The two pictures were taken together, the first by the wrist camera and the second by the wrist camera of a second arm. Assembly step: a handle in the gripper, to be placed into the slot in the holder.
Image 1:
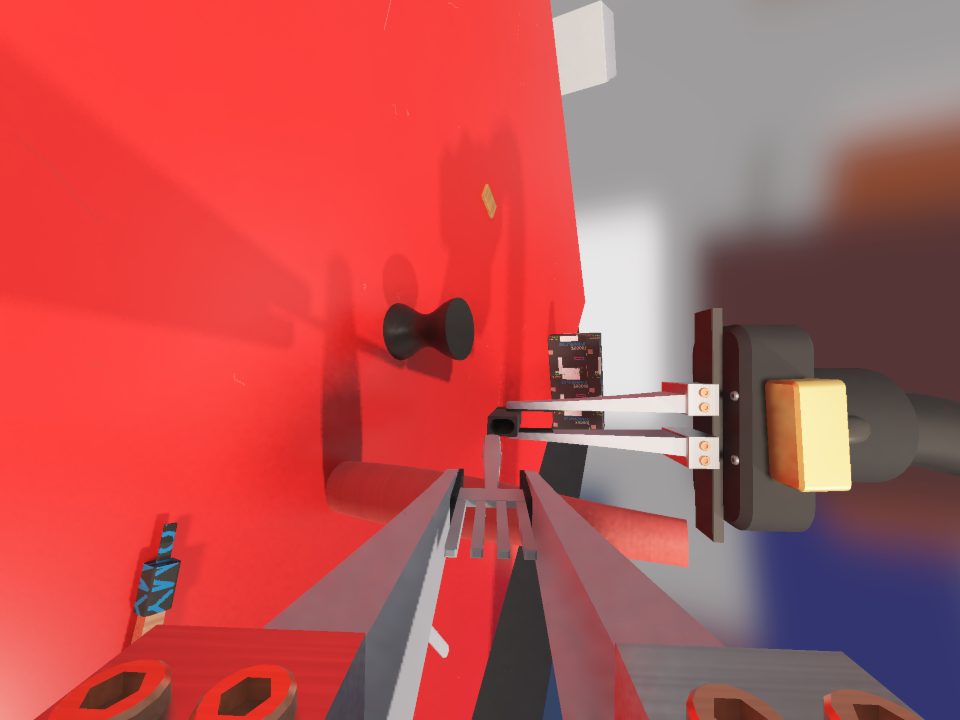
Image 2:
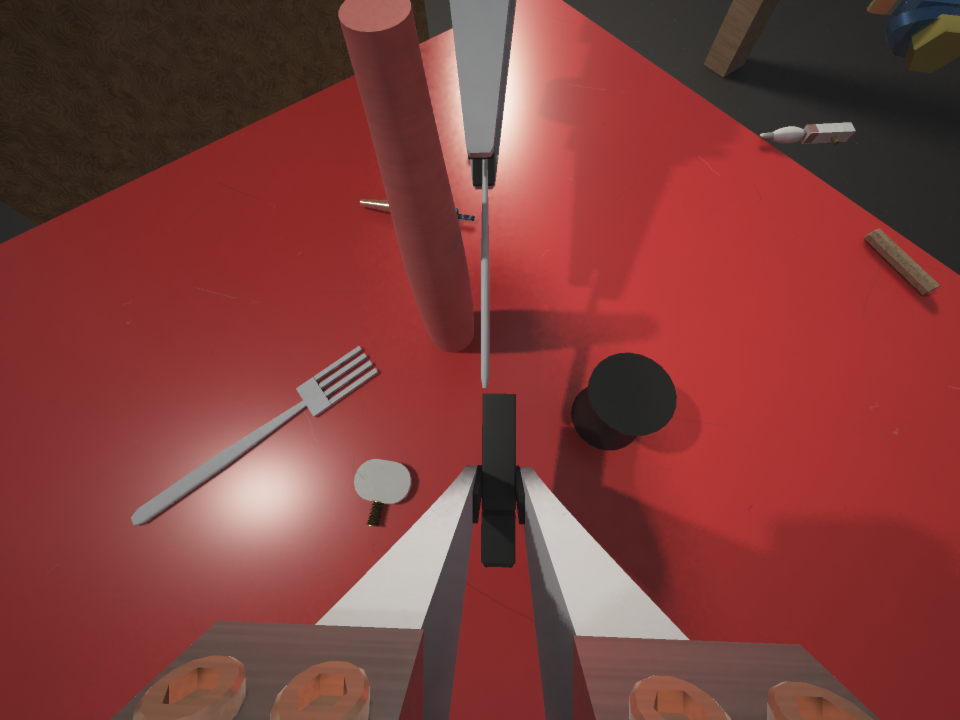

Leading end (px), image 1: x=492, y=436
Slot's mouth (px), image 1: x=502, y=426
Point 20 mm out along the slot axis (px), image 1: x=498, y=432
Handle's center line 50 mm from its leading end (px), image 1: x=491, y=459
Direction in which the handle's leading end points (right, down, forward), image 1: [0.03, 0.01, 1.00]
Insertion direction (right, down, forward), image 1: [0.15, 0.02, 0.99]
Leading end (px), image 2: x=485, y=387
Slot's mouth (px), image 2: x=499, y=393
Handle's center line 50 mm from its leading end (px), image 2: x=485, y=245
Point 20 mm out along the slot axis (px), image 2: x=499, y=335
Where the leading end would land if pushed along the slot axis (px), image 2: x=485, y=393
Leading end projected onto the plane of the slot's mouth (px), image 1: x=492, y=435

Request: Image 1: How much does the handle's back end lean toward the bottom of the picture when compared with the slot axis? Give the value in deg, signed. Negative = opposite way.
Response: 0.4

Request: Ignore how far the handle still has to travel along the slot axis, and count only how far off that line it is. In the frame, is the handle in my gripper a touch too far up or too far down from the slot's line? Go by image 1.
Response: down

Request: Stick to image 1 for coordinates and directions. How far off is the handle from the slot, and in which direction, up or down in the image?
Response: 4.9 mm down

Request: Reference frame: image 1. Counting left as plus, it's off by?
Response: 5.1 mm
